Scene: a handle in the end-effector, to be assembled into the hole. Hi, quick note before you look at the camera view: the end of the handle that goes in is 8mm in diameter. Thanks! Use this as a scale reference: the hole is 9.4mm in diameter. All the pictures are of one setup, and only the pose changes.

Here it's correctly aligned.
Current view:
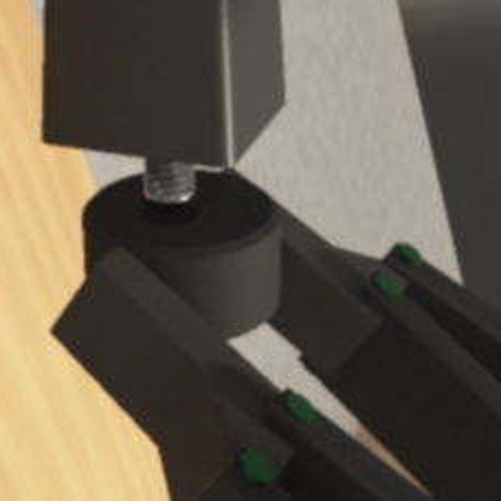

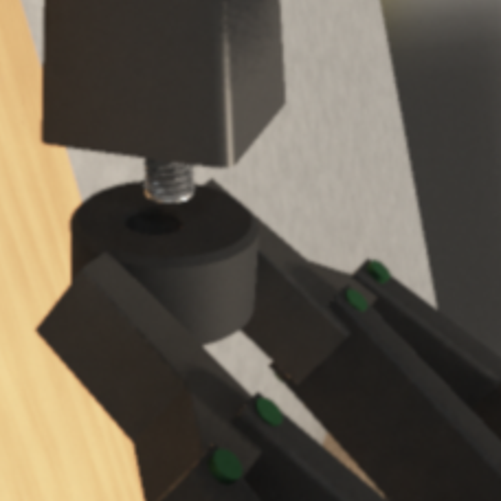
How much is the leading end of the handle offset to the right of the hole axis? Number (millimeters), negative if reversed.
2.4

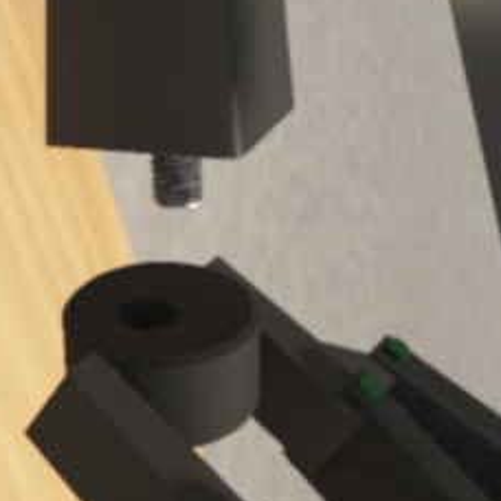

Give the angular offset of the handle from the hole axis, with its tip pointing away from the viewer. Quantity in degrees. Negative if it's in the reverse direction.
-6

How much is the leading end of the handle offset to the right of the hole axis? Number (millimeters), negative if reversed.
5.0

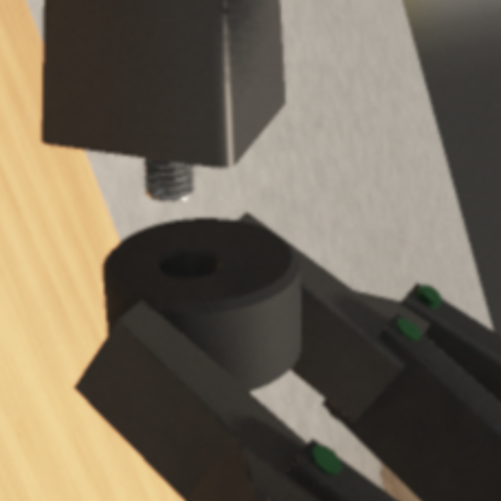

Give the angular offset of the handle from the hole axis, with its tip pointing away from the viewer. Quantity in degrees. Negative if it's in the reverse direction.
1

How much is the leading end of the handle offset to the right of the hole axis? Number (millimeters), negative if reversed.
-2.5

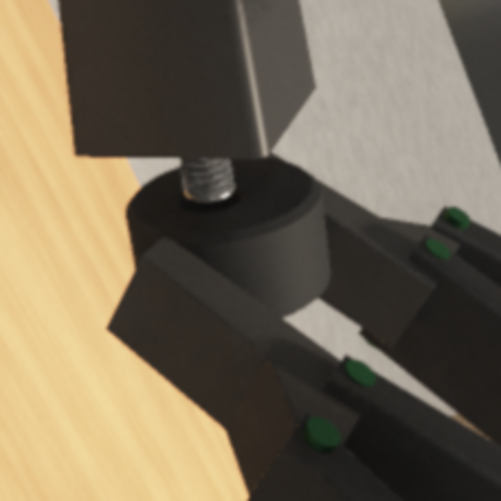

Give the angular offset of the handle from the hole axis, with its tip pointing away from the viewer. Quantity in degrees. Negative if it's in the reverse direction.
0

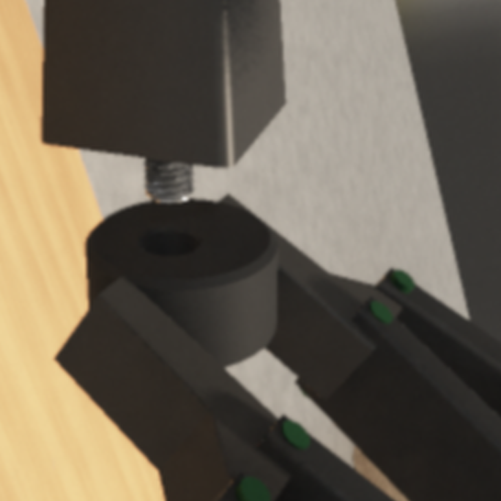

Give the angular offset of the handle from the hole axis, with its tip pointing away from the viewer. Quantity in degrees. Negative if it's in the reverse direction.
0

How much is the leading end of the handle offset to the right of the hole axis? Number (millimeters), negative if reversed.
0.0

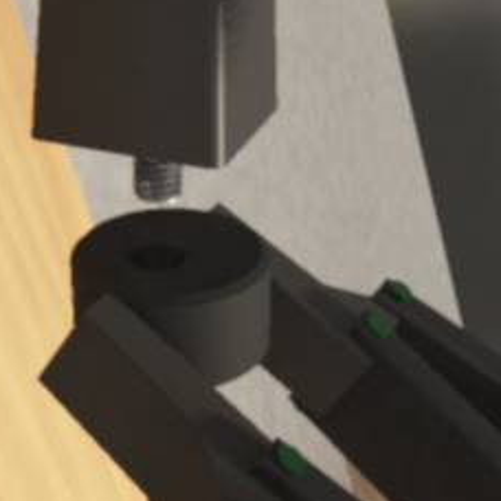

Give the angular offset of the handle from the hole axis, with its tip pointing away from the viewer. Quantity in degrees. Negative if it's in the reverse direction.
-1

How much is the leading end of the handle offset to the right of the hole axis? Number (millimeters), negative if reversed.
0.1
